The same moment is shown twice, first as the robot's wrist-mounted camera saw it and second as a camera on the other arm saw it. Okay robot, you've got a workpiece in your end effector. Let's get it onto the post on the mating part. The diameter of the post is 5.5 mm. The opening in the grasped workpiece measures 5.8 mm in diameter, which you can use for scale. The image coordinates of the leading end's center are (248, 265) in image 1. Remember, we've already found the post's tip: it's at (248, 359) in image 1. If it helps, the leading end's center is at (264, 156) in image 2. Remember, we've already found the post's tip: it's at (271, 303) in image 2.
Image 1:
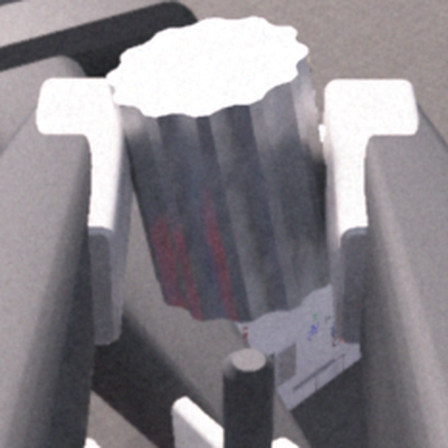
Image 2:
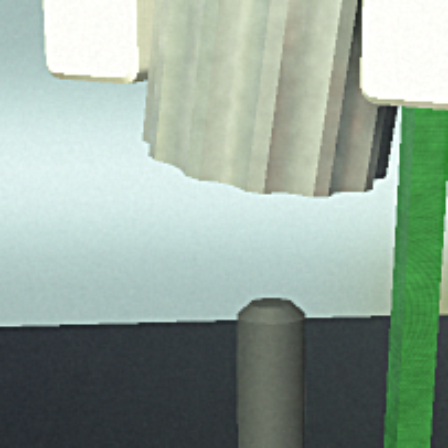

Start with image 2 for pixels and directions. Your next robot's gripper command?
Tilt the workpiece's back end 8° left and 7° to the far side, pivoting on its leading end. Move the workpiece 0.5 mm right and 1.0 mm to the far side. Then push it straight on.
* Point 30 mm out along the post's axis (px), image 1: (251, 112)
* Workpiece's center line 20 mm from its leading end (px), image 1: (212, 92)
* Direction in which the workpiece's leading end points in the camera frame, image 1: [0.16, 0.84, 0.51]
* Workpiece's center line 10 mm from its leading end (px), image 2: (282, 20)
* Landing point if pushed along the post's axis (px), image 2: (265, 306)
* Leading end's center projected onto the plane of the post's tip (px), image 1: (247, 352)
